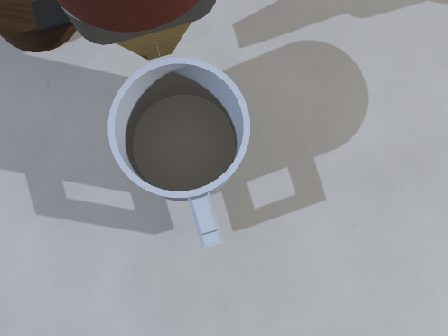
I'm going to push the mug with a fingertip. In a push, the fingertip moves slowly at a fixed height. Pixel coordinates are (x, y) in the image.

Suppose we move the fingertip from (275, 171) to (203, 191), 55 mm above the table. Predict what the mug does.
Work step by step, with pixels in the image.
In the image, it goes mostly left.
The center of mass is at (185, 148). Projected to the push's height, it's at (183, 144).
The push's line passes below the center of mass.
Pushing left, below the center of mass, turns it clockwise.
Answer: It slides, and turns clockwise by about 30° (seen from above).
